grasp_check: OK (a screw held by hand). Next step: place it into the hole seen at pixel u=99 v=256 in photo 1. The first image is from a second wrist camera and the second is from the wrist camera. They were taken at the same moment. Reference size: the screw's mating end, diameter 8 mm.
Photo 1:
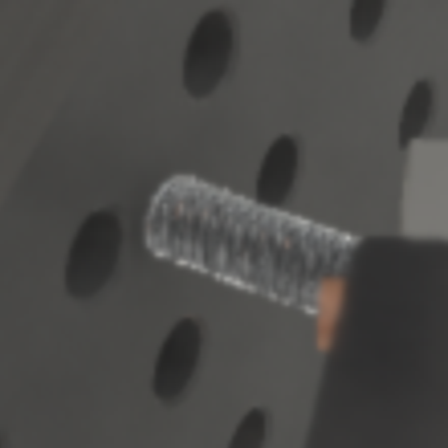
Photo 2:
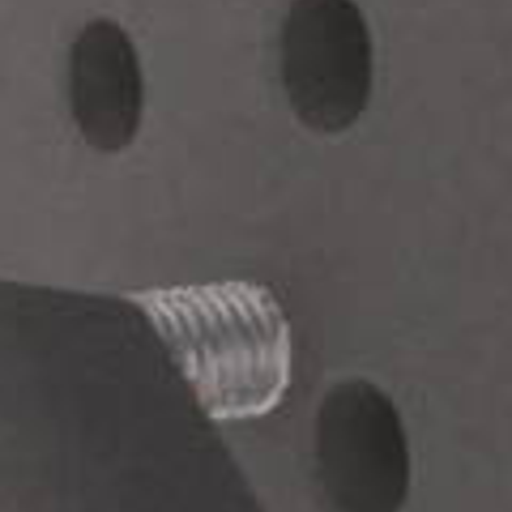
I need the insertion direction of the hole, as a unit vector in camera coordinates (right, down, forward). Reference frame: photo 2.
[0.89, -0.10, 0.44]
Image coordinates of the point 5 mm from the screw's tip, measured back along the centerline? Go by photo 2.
(184, 355)
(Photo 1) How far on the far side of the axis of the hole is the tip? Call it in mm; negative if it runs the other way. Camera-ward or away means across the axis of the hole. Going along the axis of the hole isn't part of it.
8.5
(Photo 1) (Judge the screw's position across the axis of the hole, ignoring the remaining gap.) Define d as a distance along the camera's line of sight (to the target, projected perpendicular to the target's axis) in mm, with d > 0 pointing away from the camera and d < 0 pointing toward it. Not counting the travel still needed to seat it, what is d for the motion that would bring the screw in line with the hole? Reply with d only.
-8.5
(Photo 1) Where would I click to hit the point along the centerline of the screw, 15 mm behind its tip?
(302, 264)
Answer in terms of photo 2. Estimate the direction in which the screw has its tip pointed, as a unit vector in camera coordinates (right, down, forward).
[0.87, -0.08, 0.48]
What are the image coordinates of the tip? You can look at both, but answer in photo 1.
(167, 213)
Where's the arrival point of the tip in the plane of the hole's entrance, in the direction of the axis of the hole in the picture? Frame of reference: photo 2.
(256, 347)
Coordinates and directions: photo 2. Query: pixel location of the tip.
(252, 347)
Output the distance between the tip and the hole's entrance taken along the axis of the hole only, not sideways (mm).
0.3 mm
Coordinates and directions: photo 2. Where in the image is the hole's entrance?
(352, 453)
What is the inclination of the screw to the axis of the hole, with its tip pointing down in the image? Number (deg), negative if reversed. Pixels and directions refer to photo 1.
-2
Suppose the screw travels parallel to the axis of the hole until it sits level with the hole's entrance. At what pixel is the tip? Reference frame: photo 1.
(164, 212)
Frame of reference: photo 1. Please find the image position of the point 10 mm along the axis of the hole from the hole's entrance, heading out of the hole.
(193, 287)
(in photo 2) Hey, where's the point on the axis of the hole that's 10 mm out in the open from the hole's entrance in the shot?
(208, 476)
